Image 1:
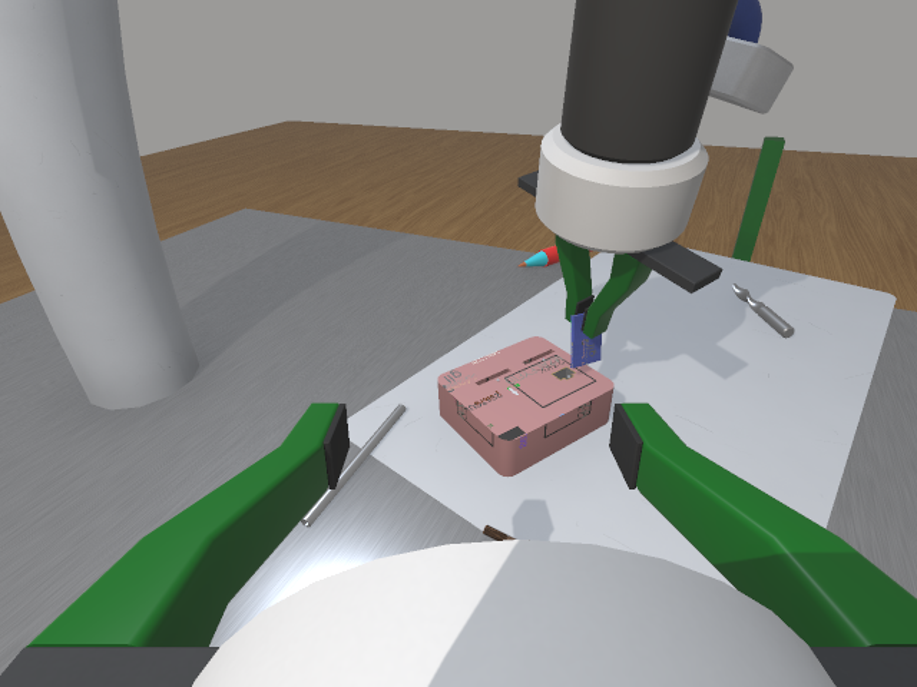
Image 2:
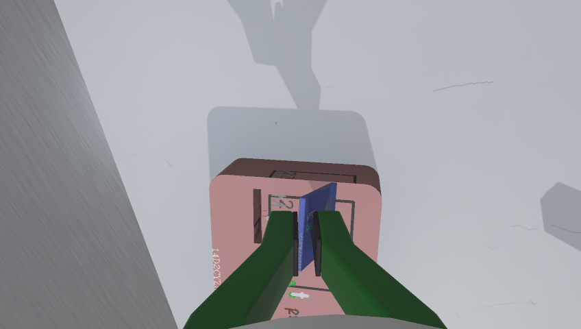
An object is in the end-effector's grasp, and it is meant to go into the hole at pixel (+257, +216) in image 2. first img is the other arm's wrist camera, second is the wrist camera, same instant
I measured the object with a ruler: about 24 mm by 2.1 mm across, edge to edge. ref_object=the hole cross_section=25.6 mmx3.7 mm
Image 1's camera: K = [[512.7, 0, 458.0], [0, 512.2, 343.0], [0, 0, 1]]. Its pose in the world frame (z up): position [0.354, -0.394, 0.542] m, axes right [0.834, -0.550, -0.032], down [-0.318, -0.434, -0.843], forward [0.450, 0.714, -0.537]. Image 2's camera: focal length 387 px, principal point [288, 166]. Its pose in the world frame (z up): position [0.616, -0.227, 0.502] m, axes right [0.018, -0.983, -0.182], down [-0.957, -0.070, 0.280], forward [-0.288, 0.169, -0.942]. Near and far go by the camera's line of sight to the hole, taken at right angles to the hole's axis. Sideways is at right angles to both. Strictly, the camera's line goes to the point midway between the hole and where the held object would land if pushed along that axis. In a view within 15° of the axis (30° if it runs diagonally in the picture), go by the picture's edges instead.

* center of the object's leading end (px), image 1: [586, 364]
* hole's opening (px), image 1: [538, 356]
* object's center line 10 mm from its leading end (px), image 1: [586, 348]
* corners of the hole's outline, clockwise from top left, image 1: [521, 362], [551, 349], [555, 351], [525, 364]
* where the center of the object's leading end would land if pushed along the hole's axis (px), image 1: [584, 375]
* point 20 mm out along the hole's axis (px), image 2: [244, 237]
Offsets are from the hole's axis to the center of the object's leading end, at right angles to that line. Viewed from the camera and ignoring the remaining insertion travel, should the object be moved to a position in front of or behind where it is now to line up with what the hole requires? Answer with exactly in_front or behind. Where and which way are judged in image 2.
behind
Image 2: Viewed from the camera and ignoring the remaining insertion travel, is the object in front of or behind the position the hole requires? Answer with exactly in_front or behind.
in_front
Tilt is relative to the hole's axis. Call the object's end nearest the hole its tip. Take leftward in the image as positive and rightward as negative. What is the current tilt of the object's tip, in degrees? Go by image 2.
-17°
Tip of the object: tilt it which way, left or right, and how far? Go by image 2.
17° to the left
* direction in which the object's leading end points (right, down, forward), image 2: [0.42, -0.11, 0.90]
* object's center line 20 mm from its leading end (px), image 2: [313, 225]
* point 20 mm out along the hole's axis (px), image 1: [540, 330]
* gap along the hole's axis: 9 mm
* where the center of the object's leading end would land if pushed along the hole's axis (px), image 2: [334, 204]
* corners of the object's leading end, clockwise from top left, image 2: [332, 182], [337, 182], [332, 242], [327, 241]
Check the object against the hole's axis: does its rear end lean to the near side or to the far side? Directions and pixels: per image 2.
near side
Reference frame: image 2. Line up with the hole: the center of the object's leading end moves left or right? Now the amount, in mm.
27 mm left
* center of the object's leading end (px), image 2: [332, 212]
